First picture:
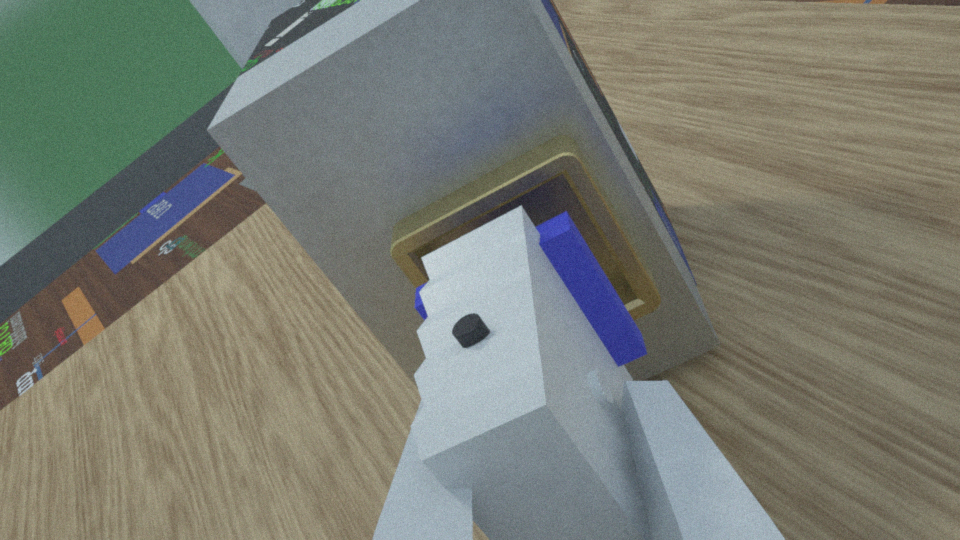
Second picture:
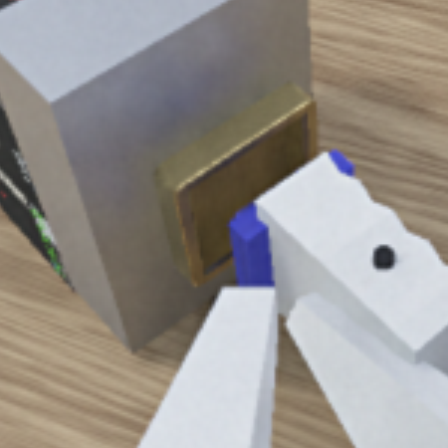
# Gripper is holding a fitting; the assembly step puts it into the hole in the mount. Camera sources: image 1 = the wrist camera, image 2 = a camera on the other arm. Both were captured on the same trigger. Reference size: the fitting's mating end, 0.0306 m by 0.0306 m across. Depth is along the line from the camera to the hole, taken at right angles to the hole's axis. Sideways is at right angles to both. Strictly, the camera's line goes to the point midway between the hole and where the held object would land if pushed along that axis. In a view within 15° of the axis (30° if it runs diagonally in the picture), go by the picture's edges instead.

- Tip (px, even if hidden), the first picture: (529, 296)
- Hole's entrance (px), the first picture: (528, 278)
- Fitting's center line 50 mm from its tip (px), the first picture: (553, 496)
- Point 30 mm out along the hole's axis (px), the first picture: (540, 375)
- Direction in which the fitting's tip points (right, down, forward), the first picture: [-0.02, -0.54, 0.84]
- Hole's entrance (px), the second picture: (254, 196)
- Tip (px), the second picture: (273, 213)
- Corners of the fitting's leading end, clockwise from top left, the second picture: (238, 211), (303, 167), (305, 214), (245, 257)
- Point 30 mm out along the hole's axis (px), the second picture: (339, 275)
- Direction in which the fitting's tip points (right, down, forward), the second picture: [-0.68, -0.58, 0.45]
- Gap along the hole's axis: 7.2 mm
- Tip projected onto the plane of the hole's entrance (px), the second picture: (254, 194)
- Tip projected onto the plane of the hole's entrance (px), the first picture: (526, 276)
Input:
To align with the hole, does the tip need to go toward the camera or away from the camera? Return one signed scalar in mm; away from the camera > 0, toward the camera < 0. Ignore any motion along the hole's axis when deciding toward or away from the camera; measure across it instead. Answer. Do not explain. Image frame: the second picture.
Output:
0.6
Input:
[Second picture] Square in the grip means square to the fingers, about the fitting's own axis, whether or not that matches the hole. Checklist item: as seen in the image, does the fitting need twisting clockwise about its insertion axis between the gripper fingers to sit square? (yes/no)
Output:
Yes
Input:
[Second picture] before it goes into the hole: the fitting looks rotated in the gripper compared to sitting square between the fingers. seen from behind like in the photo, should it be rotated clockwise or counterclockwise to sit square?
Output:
clockwise
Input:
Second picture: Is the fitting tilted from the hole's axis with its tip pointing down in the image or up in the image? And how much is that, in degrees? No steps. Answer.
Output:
0°
